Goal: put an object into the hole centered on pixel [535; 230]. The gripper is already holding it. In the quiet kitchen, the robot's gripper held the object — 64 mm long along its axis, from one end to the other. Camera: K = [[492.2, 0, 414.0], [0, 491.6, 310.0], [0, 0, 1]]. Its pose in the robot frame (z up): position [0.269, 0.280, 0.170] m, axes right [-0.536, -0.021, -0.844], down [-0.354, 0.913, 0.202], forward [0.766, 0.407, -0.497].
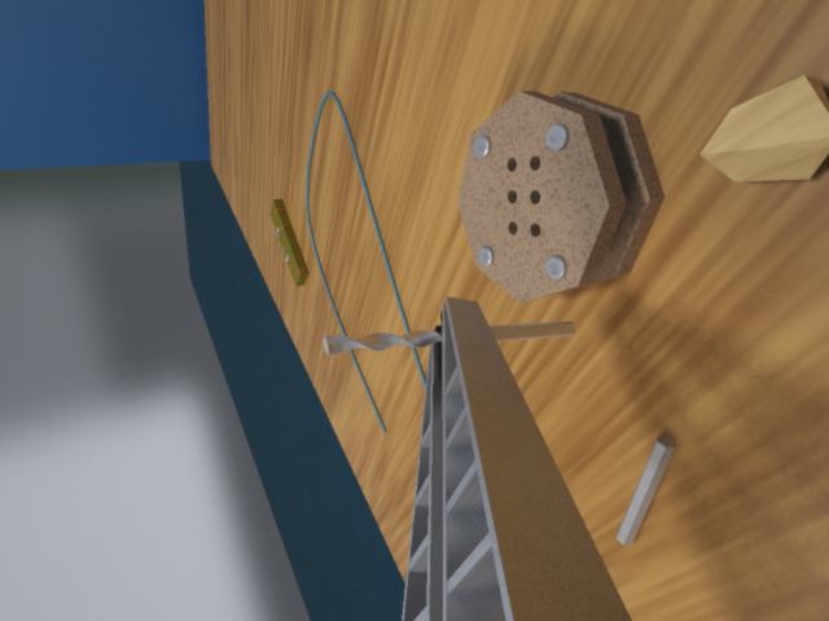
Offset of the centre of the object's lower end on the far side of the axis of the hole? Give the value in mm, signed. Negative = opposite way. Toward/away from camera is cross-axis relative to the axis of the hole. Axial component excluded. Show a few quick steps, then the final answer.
Leading end at (570, 328), hole at (535, 230)
Gap along the axis ≈ 10.0 mm
Pushed straight in, it lands at (596, 320)
Its miss has a component of 39.1 px closer to the camera
Scale that way ≈ 2.83 px/mm
Offset = 39.1 / 2.83 = 13.8 mm
=> -13.8

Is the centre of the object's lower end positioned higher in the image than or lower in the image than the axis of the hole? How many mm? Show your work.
Leading end at (570, 328), hole at (535, 230)
Gap along the axis ≈ 10.0 mm
Pushed straight in, it lands at (596, 320)
Its miss has a component of 101.6 px down in the image
Scale that way ≈ 3.67 px/mm
Offset = 101.6 / 3.67 = 27.7 mm
=> lower, 27.7 mm

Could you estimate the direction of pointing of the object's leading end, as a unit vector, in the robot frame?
[-0.07, 0.16, -0.99]

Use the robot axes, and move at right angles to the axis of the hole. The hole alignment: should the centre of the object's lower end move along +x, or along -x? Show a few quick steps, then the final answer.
Move down in the image ≈ -27.7 mm, along [-0.47, 0.89, 0.00]
Move farther from the camera ≈ 13.8 mm, along [0.89, 0.47, 0.00]
x: -27.7 × -0.47 + 13.8 × 0.89 = 25.3 mm
=> +x

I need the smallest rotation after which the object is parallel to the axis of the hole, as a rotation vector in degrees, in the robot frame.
[-9, -4, 0]

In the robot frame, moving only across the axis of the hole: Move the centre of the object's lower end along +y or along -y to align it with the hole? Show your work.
Move down in the image ≈ -27.7 mm, along [-0.47, 0.89, 0.00]
Move farther from the camera ≈ 13.8 mm, along [0.89, 0.47, 0.00]
y: -27.7 × 0.89 + 13.8 × 0.47 = -18.2 mm
=> -y

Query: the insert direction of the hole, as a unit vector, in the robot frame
[0.00, 0.00, -1.00]
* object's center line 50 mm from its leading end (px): (392, 341)
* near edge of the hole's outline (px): (540, 228)
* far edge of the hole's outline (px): (530, 231)
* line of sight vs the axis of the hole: 45°
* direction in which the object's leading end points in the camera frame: [0.87, -0.03, 0.50]
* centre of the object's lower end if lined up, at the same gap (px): (508, 234)
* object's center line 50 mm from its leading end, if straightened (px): (398, 383)
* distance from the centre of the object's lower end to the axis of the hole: 30.9 mm
